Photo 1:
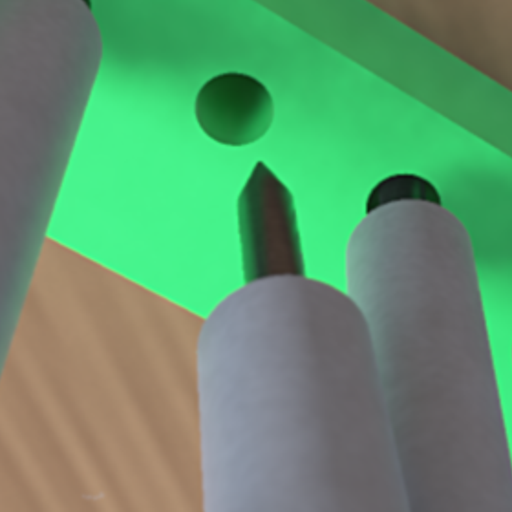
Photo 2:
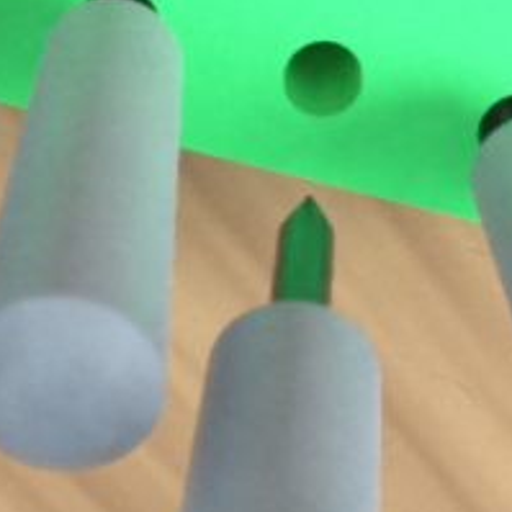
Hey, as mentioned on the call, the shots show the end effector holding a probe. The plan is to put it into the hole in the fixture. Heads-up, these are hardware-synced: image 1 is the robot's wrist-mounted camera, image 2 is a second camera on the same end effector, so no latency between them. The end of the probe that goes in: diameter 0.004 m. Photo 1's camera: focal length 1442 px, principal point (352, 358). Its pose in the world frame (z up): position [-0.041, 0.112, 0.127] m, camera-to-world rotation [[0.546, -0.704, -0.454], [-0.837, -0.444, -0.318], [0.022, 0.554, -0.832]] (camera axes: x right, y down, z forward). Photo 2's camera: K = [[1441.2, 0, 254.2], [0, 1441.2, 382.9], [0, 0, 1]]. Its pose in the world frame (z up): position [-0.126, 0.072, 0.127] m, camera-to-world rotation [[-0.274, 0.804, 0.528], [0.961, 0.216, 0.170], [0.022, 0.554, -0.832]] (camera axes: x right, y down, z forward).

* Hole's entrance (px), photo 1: (234, 109)
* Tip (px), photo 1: (260, 164)
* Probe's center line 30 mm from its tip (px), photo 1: (293, 415)
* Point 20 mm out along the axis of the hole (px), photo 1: (221, 226)
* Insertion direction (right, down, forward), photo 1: [-0.02, -0.55, 0.83]
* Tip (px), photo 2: (309, 198)
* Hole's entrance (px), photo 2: (323, 79)
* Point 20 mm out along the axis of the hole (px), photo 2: (340, 189)
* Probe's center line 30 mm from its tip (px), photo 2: (287, 439)
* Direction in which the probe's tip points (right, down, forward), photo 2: [0.07, -0.55, 0.83]
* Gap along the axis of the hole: 0.0152 m
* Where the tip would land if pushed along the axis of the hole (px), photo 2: (299, 115)
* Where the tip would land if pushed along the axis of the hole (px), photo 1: (265, 81)
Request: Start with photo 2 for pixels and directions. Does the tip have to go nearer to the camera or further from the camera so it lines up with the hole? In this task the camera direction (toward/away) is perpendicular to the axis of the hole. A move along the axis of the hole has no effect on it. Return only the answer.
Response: Nearer
